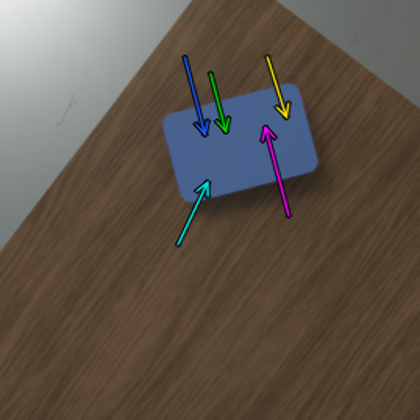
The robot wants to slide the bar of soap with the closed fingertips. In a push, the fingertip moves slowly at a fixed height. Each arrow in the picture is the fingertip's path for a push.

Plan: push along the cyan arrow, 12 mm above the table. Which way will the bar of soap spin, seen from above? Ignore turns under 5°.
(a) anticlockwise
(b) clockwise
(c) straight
b
